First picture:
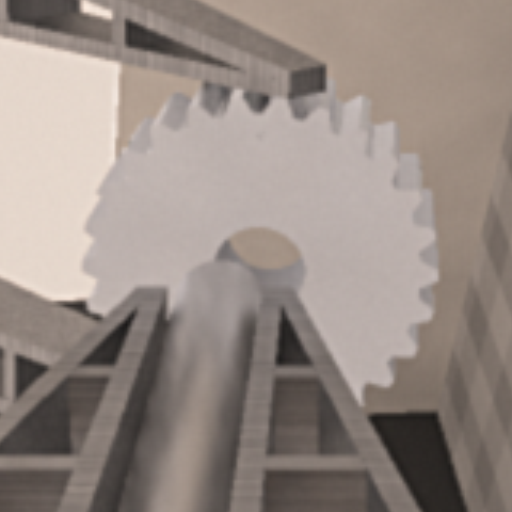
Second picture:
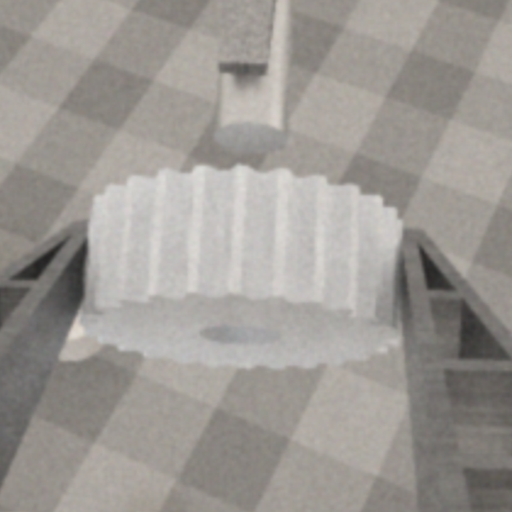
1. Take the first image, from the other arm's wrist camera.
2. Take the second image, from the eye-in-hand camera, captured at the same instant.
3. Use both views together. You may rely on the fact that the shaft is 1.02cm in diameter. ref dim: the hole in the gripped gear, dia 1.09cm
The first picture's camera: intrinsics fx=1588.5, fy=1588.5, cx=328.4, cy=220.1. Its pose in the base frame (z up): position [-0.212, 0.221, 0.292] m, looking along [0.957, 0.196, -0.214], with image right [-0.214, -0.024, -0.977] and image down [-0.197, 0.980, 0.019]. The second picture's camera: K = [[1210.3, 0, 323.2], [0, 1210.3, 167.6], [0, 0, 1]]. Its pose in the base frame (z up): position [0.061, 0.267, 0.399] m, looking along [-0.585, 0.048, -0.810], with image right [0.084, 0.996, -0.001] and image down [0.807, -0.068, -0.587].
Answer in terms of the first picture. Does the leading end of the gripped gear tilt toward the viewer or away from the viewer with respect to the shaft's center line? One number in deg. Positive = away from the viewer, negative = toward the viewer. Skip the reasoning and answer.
1
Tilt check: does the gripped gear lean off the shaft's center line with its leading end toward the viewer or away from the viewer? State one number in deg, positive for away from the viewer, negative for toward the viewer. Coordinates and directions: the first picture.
1
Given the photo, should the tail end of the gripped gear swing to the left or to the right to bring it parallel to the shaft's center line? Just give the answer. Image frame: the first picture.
left
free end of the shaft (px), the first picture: (220, 303)
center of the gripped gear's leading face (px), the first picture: (259, 271)
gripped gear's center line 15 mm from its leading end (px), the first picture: (269, 231)
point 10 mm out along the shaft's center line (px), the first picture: (225, 273)
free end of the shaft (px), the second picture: (251, 138)
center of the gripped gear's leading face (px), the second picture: (247, 221)
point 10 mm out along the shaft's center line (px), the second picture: (247, 205)
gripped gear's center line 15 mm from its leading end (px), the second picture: (241, 328)
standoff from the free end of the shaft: 11 mm
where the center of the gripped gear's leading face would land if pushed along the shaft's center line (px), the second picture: (251, 150)
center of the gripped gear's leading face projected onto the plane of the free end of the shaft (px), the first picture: (255, 303)
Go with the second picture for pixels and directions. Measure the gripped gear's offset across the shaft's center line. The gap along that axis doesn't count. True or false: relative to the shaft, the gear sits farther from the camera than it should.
True
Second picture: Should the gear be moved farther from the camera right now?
No
